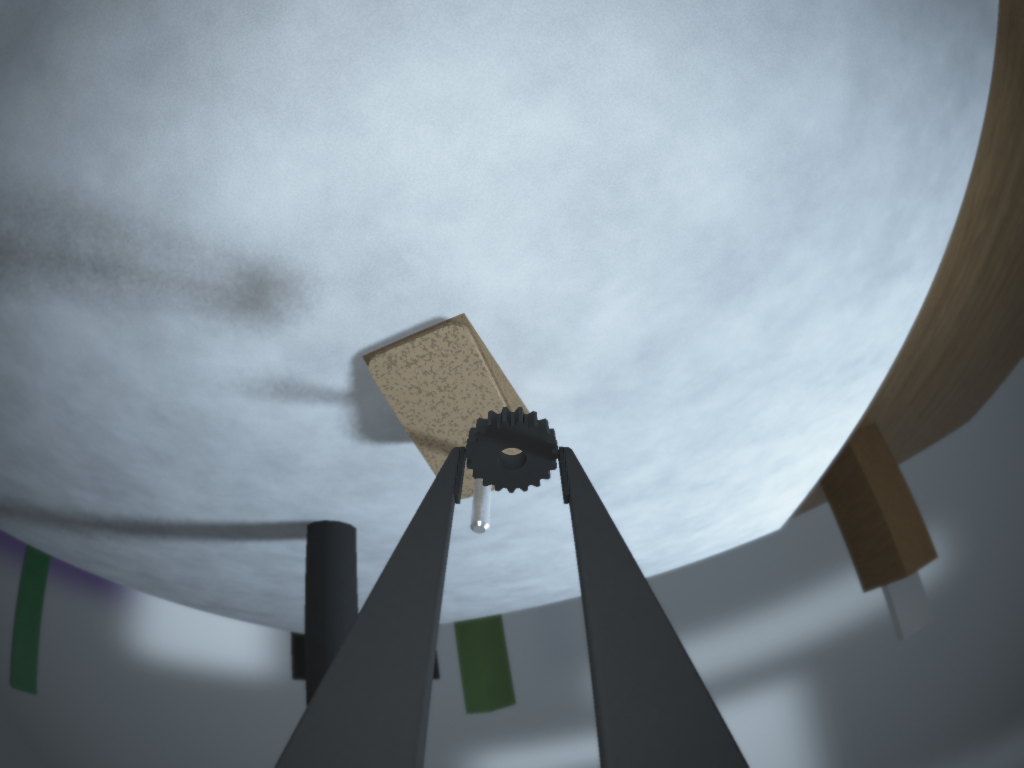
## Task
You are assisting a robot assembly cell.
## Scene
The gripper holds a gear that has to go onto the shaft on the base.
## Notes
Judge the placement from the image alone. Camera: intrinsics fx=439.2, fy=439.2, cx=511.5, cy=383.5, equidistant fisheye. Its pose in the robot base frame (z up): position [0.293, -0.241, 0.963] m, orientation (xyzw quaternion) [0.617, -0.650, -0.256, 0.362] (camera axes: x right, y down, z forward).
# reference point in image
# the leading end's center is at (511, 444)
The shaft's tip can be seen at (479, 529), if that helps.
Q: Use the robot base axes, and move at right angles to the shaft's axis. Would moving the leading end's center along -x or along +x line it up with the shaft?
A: -x
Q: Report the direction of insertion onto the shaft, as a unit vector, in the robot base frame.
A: [-0.38, -0.15, -0.91]
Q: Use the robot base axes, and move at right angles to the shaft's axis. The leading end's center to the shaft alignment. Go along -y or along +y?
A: +y
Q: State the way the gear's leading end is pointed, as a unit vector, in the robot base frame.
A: [-0.38, -0.15, -0.91]
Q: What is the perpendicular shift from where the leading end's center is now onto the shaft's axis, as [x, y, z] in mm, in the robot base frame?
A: [-48.0, 15.7, 17.2]
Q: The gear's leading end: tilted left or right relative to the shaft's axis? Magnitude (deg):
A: 0°
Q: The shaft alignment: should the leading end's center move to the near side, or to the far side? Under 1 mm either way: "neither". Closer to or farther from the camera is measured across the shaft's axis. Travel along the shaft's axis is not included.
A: far side
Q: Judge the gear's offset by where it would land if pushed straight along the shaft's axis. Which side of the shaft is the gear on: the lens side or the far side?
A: the lens side
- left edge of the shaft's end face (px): (473, 529)
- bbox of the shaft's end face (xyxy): [473, 525, 485, 533]
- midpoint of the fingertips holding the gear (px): (511, 451)
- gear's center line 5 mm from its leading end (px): (511, 453)
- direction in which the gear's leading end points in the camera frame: [0.00, -0.50, 0.87]
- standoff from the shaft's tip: 5.6 mm
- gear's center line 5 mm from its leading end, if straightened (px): (511, 453)
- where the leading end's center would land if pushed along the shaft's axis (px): (511, 434)
